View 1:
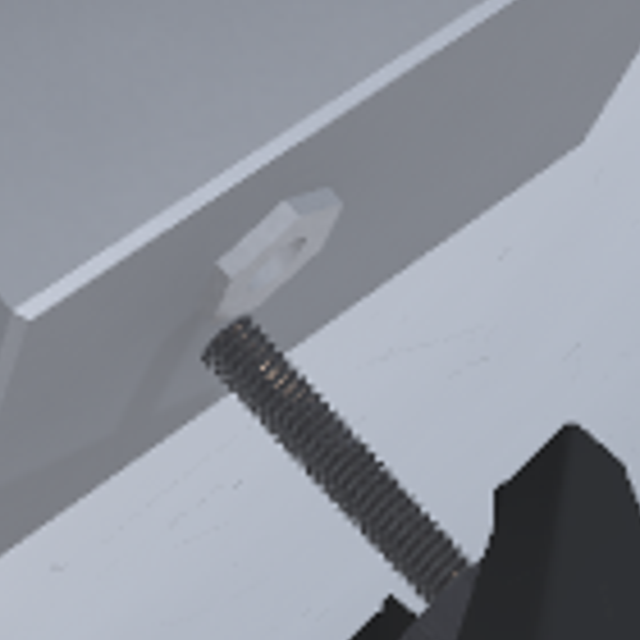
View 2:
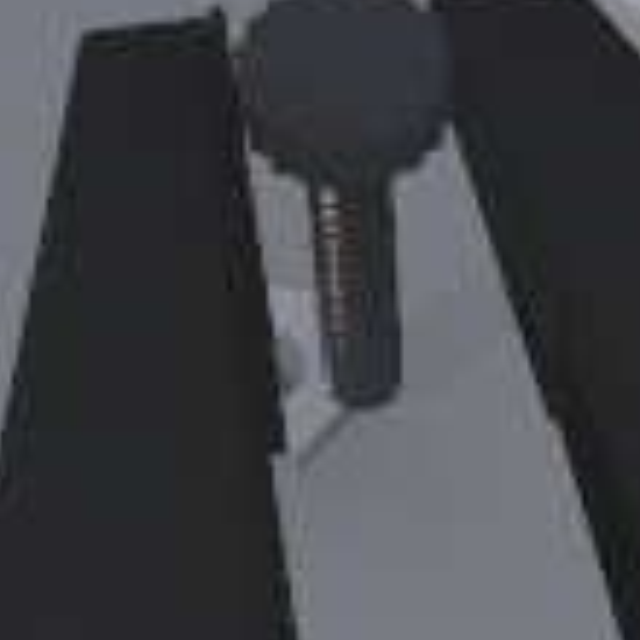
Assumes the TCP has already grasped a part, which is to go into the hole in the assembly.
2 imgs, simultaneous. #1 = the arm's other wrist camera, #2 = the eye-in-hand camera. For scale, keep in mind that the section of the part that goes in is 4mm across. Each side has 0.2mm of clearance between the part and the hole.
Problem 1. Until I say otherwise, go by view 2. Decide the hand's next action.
Move the part 5 mm left and 2 mm farther from the camera. Then slide it straight in.
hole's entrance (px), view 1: [277, 263]
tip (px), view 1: [225, 337]
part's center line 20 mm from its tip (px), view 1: [451, 585]
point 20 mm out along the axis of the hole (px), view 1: [502, 509]
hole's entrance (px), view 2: [262, 365]
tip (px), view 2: [362, 377]
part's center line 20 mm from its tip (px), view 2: [345, 111]
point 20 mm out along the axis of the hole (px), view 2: [235, 103]
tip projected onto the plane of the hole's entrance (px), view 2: [363, 393]
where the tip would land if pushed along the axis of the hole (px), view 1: [210, 321]
